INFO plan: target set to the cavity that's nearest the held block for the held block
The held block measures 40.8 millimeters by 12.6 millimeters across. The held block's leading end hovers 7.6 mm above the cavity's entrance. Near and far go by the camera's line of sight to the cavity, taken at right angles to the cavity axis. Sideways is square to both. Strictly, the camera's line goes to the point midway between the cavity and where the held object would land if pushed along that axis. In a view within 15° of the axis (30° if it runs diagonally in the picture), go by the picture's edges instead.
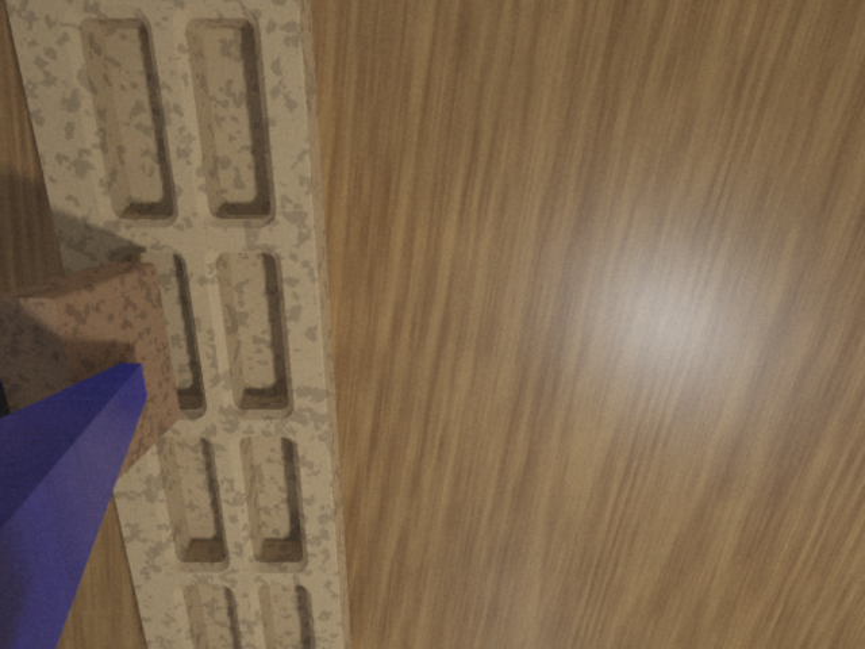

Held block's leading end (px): (143, 345)
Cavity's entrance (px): (160, 337)
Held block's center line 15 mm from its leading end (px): (105, 368)
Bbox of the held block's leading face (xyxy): [101, 262, 181, 420]
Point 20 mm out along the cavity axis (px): (113, 366)
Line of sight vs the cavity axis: 34°
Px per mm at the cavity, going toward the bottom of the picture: 4.0
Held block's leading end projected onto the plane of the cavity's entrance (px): (159, 335)
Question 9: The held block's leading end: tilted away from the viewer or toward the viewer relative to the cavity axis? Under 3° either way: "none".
none
